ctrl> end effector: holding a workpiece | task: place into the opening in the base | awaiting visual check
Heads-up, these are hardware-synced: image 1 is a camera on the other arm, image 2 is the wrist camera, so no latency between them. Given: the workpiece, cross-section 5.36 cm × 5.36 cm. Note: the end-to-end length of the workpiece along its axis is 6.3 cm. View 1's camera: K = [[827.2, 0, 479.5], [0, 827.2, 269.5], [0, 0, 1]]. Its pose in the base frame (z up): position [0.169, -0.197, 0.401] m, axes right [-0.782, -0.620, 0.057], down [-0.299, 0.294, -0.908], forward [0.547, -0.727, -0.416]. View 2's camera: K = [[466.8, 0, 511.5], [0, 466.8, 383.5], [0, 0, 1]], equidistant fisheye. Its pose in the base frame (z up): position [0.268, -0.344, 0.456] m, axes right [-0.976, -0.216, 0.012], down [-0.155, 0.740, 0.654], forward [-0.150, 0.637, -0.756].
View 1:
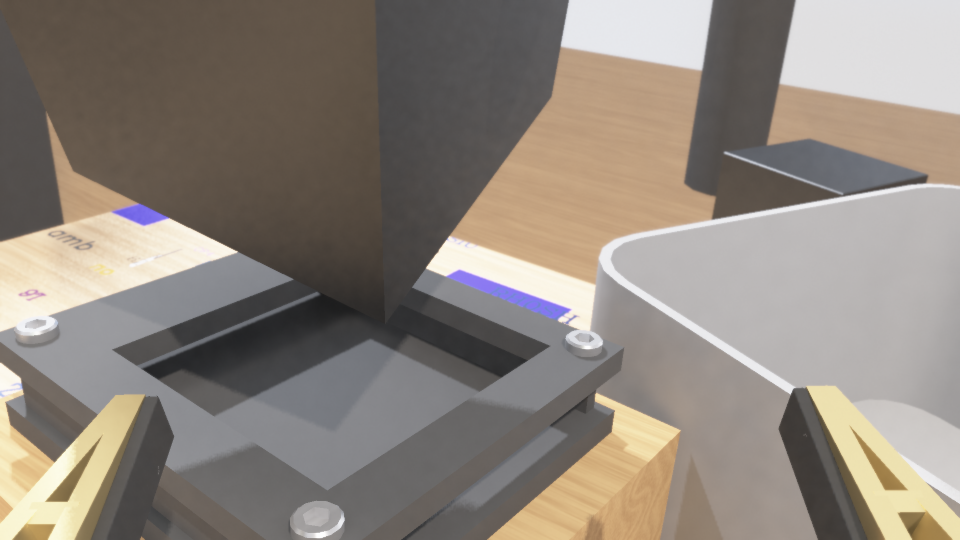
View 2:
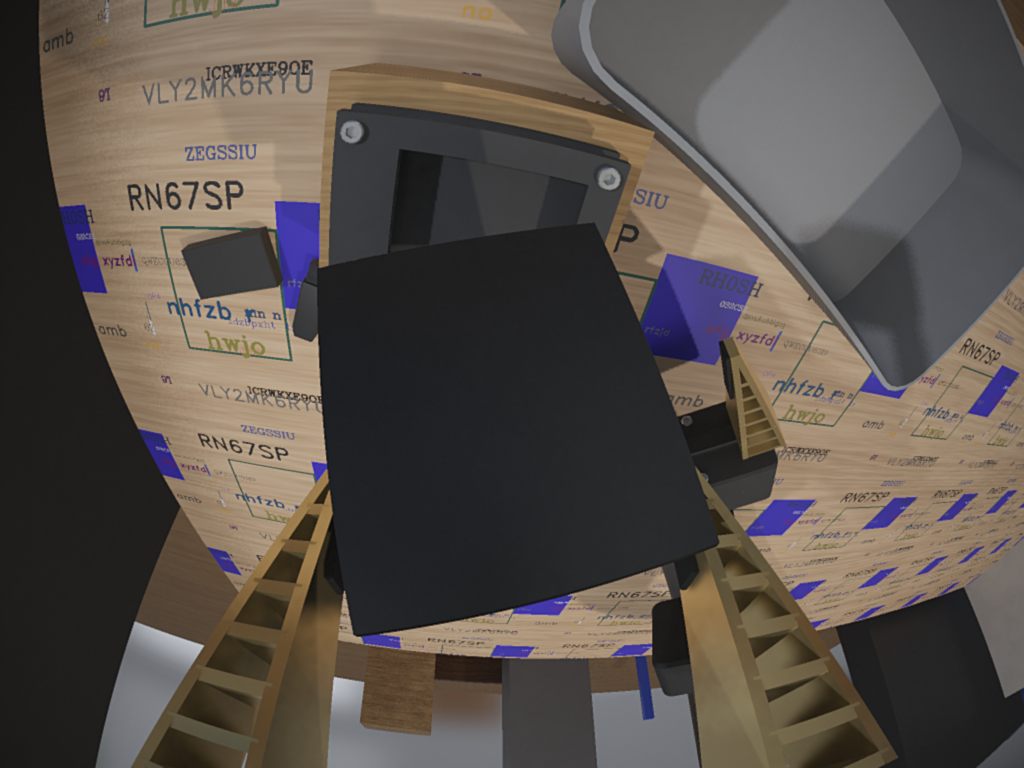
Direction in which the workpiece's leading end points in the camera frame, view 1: [-0.07, 0.61, 0.79]
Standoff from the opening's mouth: 38.7 mm

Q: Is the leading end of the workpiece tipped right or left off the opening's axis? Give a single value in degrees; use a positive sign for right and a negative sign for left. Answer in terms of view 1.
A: +3

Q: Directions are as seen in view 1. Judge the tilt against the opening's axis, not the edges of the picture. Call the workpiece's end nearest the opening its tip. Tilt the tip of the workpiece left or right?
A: Left

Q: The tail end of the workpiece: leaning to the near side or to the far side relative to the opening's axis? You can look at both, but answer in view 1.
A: Near side

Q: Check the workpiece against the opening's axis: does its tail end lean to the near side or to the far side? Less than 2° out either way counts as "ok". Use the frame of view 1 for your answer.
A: Near side
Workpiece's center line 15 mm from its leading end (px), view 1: [321, 56]
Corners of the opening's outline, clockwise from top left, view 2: [399, 148], [588, 185], [541, 335], [383, 309]
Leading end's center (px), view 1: [329, 133]
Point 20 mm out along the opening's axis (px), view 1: [336, 243]
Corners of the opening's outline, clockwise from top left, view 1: [111, 349], [345, 259], [550, 345], [327, 490]
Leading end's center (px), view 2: [463, 317]

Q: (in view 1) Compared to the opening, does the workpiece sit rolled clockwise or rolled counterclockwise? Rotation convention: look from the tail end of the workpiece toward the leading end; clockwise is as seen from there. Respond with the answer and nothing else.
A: Counterclockwise

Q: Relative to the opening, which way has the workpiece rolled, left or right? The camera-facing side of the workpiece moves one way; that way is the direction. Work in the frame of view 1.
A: Right

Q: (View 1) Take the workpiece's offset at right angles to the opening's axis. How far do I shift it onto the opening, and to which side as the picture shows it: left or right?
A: 0.9 mm to the right

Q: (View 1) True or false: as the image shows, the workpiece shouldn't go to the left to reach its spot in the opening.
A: True
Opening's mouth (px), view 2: [477, 249]
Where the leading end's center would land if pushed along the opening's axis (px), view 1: [333, 345]
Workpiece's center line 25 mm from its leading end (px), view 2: [486, 416]
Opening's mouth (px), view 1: [338, 347]

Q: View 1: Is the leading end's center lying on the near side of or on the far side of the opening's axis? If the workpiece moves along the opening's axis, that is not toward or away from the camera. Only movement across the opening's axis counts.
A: Far side

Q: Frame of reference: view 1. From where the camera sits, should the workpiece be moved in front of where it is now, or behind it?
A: in front
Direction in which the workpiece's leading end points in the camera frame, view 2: [-0.23, -0.88, 0.40]
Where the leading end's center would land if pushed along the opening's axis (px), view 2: [473, 248]

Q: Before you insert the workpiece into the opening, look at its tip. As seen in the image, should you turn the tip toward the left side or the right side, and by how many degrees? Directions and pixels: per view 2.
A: The right side, 17 degrees

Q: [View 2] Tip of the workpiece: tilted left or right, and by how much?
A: Left by 17°
